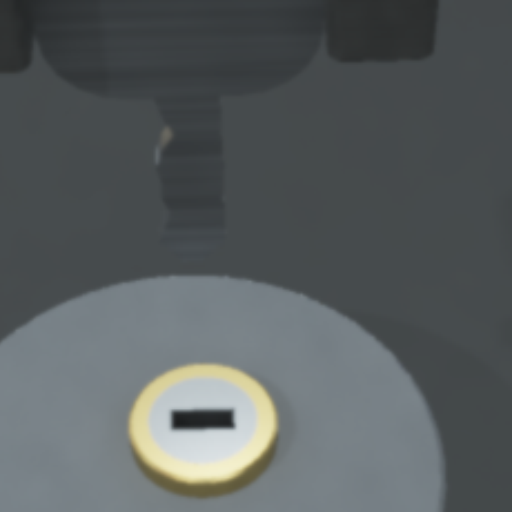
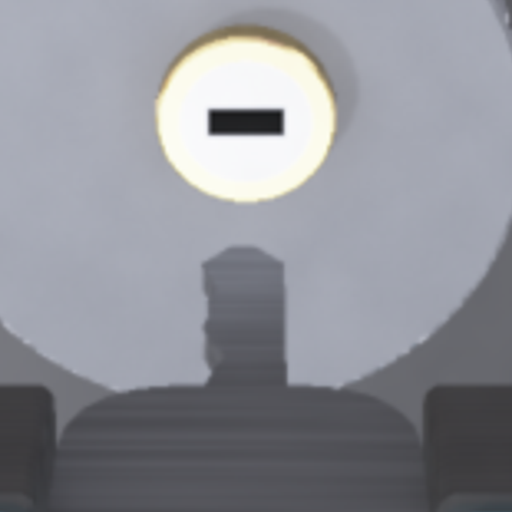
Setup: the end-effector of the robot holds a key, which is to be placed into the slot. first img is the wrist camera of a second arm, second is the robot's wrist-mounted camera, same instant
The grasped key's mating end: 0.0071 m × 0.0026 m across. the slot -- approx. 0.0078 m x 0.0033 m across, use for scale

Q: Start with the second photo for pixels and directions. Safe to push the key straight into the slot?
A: Yes. It's lined up and straight, so push it straight in.
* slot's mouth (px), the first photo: [202, 419]
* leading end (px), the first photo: [192, 251]
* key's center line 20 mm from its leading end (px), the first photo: [184, 110]
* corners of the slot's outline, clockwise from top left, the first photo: [170, 409], [235, 408], [235, 429], [170, 431]
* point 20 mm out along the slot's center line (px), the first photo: [196, 309]
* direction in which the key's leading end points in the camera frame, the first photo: [0.04, 0.64, 0.76]
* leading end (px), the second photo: [242, 259]
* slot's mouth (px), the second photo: [245, 122]
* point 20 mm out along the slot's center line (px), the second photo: [243, 215]
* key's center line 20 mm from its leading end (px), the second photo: [240, 383]
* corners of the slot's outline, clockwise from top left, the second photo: [206, 107], [285, 107], [285, 137], [206, 137]
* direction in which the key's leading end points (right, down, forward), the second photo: [0.00, -0.33, 0.94]
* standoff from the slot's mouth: 28.8 mm
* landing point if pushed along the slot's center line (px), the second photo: [246, 119]
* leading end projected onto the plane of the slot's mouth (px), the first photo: [202, 417]
